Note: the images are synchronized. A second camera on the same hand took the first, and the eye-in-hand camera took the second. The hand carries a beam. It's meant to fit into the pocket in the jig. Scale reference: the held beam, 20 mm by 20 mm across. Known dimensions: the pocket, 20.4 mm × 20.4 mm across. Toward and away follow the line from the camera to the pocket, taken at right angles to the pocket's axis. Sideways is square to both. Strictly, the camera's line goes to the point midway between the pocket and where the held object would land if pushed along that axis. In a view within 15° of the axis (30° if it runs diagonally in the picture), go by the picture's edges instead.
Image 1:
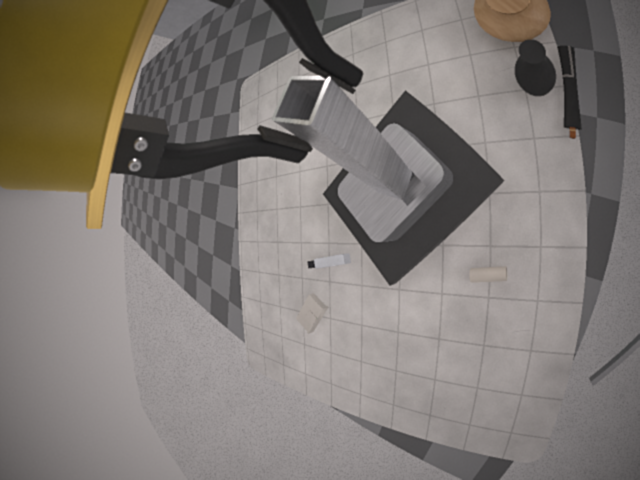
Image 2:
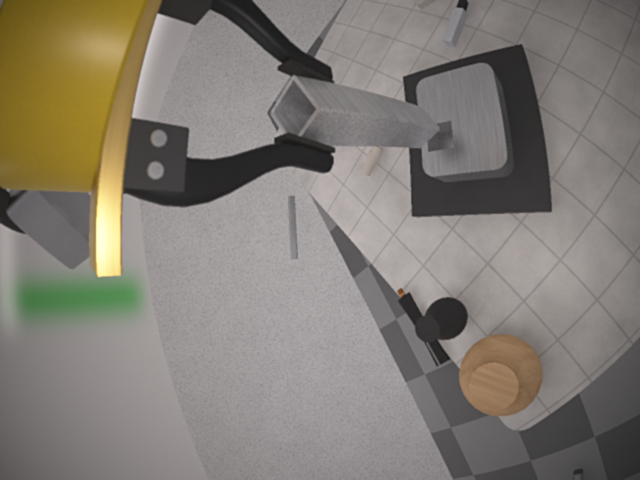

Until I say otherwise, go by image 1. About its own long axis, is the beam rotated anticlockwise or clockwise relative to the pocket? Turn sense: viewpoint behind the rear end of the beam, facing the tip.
Anticlockwise

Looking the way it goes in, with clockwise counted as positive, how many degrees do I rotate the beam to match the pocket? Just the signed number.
+30

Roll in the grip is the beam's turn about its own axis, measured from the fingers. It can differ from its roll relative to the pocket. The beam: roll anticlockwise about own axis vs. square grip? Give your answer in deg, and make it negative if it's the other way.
30

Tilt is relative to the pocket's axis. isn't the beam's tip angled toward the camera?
no

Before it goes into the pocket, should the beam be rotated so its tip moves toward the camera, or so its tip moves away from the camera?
It should be rotated so its tip moves toward the camera.

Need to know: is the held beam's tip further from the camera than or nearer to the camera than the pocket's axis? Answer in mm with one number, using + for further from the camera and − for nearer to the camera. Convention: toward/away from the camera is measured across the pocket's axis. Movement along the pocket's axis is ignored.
-2.2

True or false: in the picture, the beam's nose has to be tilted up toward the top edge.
True
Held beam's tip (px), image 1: (394, 181)
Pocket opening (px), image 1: (408, 186)
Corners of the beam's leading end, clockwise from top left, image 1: (385, 164), (412, 171), (402, 200), (375, 192)
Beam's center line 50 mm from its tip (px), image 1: (363, 153)
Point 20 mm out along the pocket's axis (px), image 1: (395, 183)
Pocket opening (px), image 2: (439, 136)
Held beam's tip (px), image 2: (420, 127)
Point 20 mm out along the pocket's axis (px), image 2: (427, 127)
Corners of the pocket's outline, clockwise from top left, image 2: (426, 125), (451, 120), (454, 147), (428, 152)
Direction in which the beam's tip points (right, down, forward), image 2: [0.69, -0.23, 0.68]
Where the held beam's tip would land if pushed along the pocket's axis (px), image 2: (438, 139)
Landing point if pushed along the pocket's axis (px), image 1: (410, 186)
